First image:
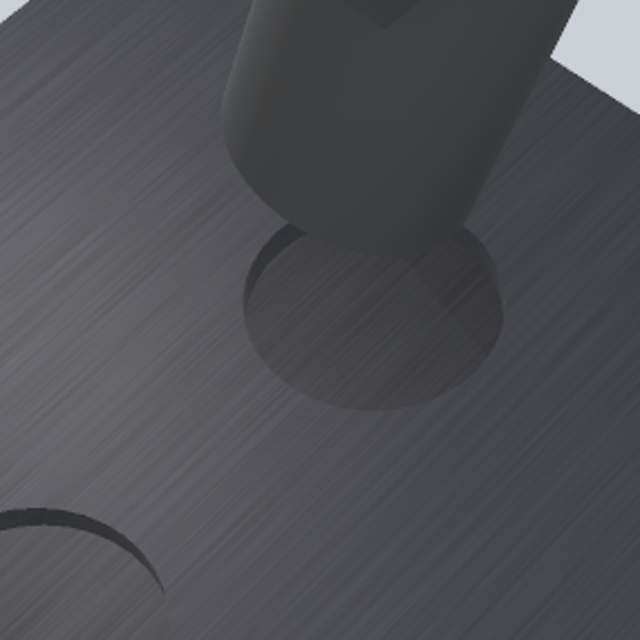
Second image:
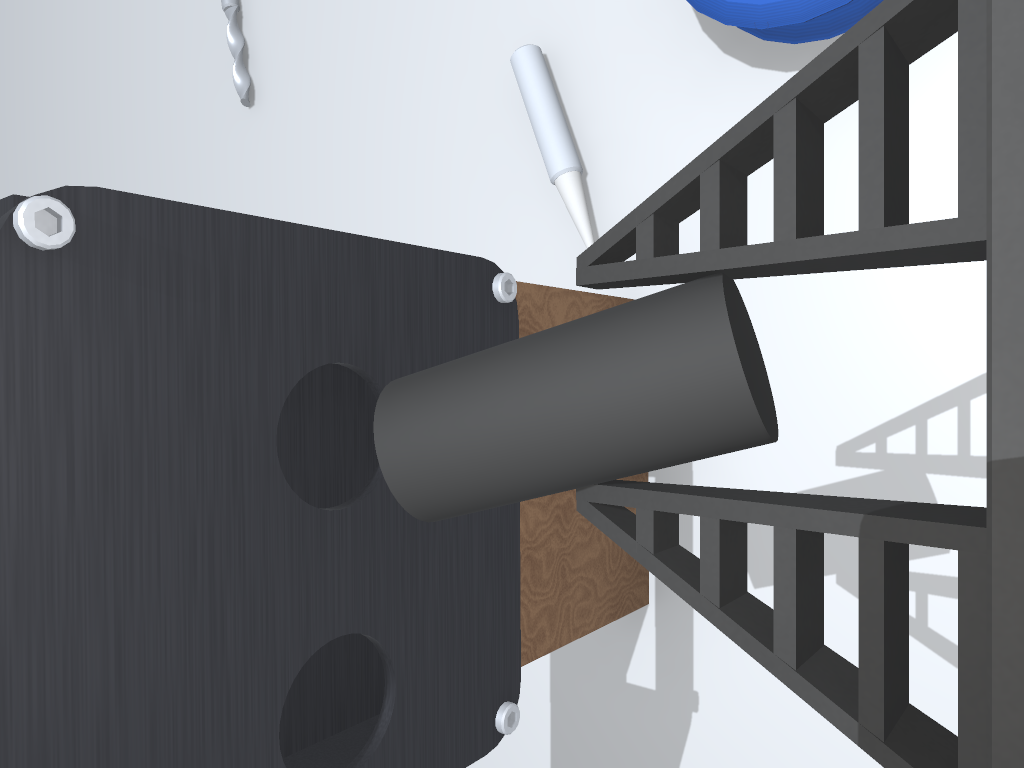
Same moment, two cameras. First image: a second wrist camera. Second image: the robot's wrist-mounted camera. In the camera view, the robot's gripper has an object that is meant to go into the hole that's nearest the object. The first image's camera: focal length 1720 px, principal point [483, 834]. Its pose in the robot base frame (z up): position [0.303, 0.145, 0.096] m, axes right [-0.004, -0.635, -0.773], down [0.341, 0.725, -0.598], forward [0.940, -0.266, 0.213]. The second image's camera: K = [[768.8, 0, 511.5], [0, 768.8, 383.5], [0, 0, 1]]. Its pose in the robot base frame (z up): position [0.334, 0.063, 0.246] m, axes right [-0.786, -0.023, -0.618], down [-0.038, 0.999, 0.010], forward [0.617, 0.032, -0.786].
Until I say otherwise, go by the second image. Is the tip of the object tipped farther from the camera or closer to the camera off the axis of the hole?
Closer
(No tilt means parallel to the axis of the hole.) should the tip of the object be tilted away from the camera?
yes
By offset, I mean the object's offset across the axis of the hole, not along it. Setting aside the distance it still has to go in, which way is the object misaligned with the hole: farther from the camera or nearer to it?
Nearer
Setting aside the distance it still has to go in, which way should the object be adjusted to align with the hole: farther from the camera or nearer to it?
Farther
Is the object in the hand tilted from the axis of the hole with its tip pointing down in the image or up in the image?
Down
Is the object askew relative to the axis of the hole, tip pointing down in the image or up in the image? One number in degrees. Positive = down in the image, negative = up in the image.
17
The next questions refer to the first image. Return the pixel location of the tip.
[351, 148]
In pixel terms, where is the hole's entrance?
[374, 300]
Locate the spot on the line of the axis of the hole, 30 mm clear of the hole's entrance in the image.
[361, 34]
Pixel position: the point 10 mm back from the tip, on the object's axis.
[391, 50]
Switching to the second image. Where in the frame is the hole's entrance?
[339, 436]
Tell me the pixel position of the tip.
[419, 448]
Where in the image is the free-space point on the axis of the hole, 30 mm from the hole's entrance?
[481, 445]
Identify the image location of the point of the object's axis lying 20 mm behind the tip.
[542, 414]
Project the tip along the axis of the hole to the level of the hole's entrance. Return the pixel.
[335, 442]
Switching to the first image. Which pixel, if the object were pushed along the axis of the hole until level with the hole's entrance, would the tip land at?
[360, 303]
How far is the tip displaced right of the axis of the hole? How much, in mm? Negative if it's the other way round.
-1.2
